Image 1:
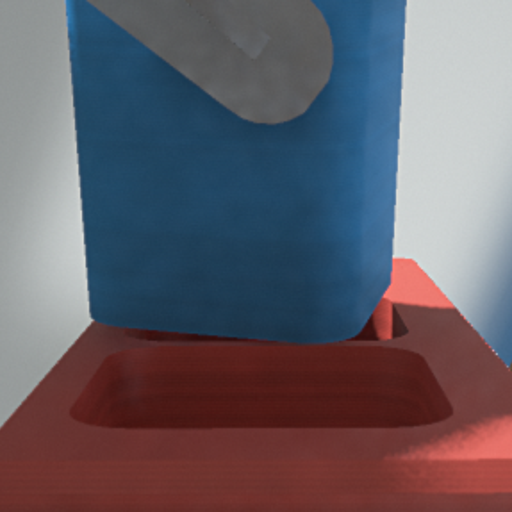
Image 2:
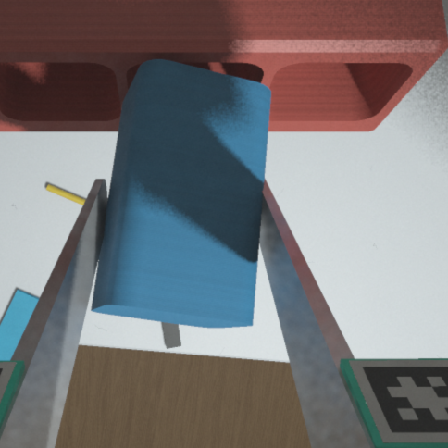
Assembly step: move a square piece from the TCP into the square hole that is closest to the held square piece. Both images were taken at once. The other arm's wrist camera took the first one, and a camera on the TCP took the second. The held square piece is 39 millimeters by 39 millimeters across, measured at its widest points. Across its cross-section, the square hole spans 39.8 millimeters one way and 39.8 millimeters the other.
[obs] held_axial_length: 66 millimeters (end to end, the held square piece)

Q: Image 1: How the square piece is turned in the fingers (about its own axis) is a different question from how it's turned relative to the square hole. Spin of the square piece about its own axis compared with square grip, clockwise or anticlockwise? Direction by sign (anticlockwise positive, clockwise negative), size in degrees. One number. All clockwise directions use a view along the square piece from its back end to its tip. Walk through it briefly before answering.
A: Across its tip, its midline runs from (126, 285) to (376, 305)
Square in the fingers, that would run from (117, 295) to (378, 295)
So it's rolled about 16° clockwise
Answer: -16
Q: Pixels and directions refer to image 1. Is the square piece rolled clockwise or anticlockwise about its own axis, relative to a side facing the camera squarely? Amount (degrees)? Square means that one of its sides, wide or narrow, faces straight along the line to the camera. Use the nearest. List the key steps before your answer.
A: Across its tip, its midline runs from (126, 285) to (376, 305)
Square to the camera, that would run from (117, 295) to (378, 295)
So it's rolled about 16° clockwise
Answer: Clockwise, 16 deg
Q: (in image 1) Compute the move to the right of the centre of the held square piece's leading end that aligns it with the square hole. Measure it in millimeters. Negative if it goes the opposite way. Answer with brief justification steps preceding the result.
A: Tip at (248, 295), square hole at (267, 315)
Gap along the axis ≈ 3.0 mm
Pushed straight in, it lands at (248, 315)
Its miss has a component of 18.7 px to the left
Scale that way ≈ 6.65 px/mm
Offset = 18.7 / 6.65 = 2.8 mm
Answer: 2.8
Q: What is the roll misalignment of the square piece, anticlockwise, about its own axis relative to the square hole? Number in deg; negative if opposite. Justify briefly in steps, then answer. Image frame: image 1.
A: Across its tip, its midline runs from (126, 285) to (376, 305)
Matched to the square hole, that would run from (117, 294) to (378, 296)
So it's rolled about 15° clockwise
Answer: -15
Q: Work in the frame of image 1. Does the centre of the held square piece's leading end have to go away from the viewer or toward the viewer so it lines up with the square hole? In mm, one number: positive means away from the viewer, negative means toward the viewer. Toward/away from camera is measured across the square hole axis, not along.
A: 0.1
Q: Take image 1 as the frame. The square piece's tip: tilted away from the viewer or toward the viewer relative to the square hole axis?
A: Away
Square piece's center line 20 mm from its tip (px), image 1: (247, 155)
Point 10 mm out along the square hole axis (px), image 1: (266, 246)
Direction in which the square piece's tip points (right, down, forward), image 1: [-0.01, 0.88, 0.47]
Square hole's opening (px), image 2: (192, 95)
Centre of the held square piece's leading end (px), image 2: (192, 99)
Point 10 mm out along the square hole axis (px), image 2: (193, 124)
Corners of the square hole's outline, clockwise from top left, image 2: (124, 62), (268, 62), (247, 121), (132, 121)
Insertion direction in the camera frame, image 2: [0.00, -0.96, 0.27]
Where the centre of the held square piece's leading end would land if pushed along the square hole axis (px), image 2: (192, 91)
